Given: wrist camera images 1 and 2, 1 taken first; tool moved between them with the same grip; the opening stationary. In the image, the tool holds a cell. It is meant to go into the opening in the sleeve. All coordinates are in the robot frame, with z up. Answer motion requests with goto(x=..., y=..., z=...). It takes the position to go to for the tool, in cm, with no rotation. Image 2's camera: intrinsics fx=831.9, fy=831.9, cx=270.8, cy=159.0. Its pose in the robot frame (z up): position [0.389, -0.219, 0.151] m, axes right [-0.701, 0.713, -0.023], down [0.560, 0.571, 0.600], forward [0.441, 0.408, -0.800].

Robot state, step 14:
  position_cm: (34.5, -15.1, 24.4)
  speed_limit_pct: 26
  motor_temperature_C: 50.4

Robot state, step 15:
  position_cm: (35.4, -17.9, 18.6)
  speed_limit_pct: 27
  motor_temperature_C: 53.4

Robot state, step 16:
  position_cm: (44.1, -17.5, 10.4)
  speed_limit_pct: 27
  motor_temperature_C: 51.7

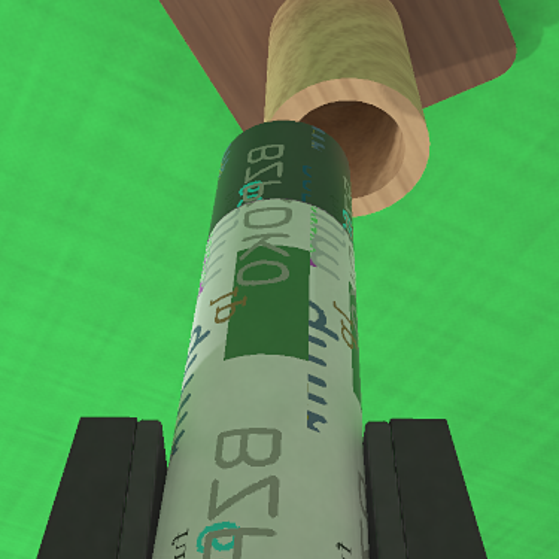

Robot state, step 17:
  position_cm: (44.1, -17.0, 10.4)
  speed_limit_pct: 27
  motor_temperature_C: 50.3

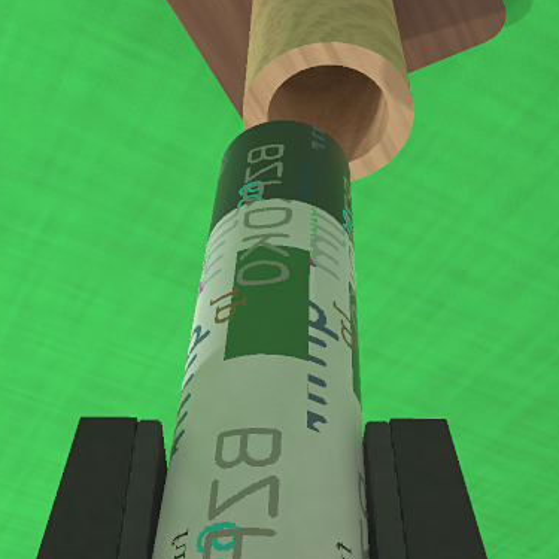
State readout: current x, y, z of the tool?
(44.1, -17.0, 10.4)
